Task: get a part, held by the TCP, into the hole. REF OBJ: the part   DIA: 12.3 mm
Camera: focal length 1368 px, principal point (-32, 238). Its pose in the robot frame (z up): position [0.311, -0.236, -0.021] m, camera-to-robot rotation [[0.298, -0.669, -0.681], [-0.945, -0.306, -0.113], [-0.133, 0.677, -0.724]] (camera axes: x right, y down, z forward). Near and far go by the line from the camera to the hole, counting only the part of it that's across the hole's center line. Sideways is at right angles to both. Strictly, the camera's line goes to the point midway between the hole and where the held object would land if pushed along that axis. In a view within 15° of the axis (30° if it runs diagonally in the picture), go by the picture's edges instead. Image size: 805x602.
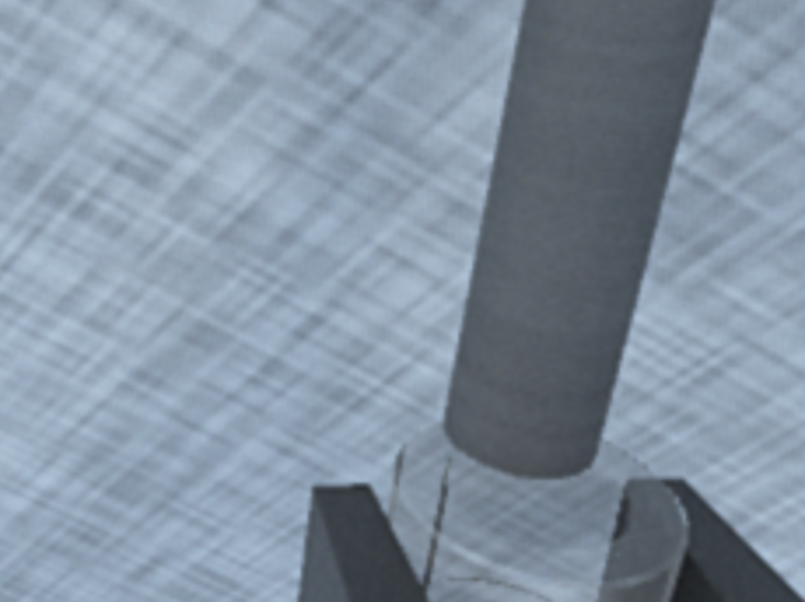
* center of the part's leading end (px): (518, 434)
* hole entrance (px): (537, 490)
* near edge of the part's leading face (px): (508, 474)
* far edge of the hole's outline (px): (547, 443)
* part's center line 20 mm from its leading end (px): (567, 222)
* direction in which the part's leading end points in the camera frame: [0.00, 0.89, 0.46]
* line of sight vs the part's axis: 57°
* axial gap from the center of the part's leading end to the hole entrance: 2.1 mm
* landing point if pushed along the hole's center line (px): (514, 454)
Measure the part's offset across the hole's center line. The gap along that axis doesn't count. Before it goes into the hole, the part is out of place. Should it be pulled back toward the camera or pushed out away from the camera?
Pulled back
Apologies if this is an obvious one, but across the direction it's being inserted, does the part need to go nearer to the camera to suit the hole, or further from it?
nearer
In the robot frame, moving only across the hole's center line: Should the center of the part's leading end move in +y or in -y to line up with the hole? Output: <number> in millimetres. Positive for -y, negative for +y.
0.4
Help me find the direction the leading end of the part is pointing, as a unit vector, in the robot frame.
[-0.91, -0.32, 0.26]
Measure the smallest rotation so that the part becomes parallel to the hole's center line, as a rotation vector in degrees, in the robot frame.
[0, 0, 0]
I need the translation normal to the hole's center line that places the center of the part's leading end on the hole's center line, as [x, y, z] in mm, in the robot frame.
[1.5, -0.4, 4.6]
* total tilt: 0°
